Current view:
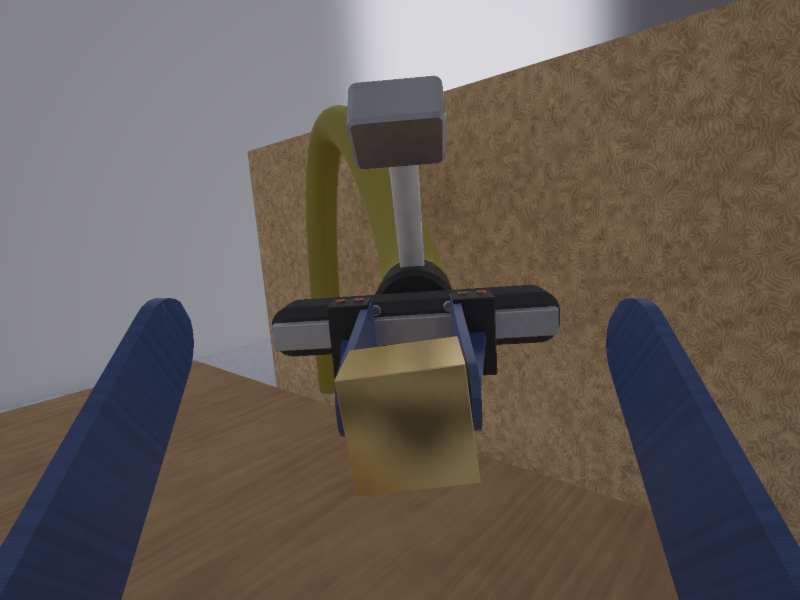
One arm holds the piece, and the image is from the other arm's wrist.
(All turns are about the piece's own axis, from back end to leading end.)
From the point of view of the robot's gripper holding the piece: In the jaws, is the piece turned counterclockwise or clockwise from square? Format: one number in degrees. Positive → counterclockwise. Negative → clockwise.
-4

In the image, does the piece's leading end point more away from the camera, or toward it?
Toward

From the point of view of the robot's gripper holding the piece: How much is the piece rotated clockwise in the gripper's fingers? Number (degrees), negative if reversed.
4
